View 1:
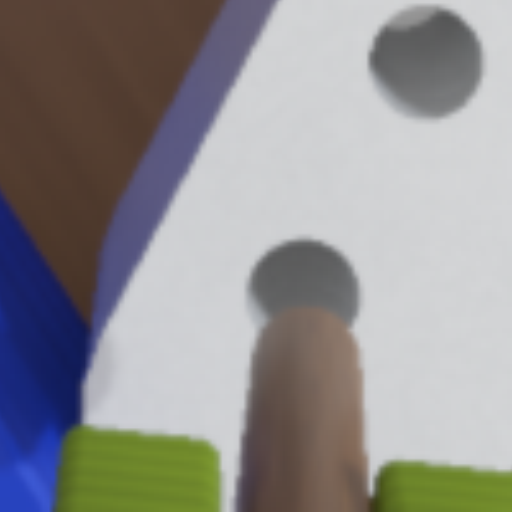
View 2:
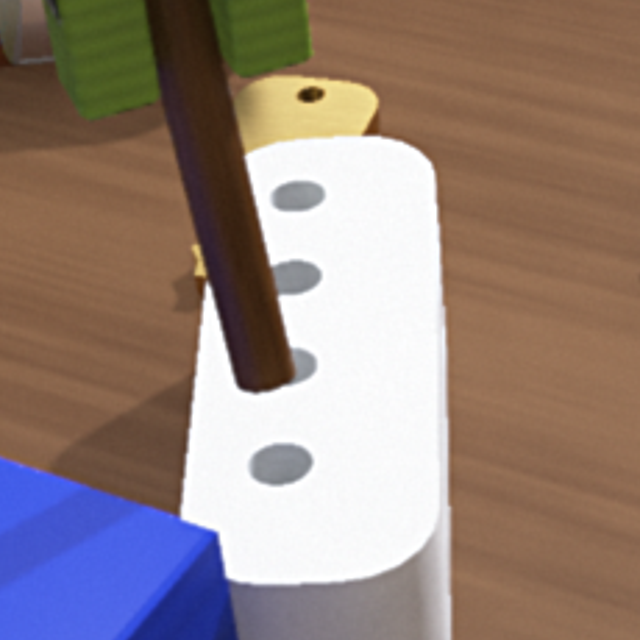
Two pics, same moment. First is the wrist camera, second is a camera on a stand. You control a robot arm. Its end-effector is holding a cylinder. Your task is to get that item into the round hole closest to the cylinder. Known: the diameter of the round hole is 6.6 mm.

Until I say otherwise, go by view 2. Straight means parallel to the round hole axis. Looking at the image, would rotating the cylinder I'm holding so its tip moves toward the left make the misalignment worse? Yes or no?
No
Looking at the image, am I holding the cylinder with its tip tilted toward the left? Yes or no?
No
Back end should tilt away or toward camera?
toward
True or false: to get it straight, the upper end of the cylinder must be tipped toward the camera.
True
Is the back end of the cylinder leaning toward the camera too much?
No
